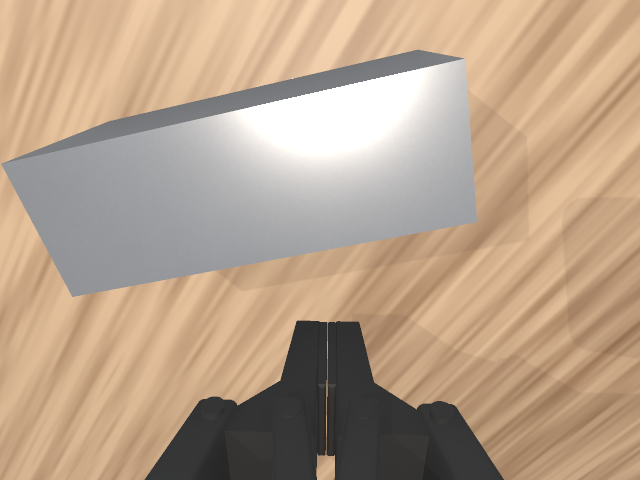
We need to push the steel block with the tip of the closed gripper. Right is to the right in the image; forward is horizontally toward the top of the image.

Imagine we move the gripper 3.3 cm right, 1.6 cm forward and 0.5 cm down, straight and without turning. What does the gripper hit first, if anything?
Nothing
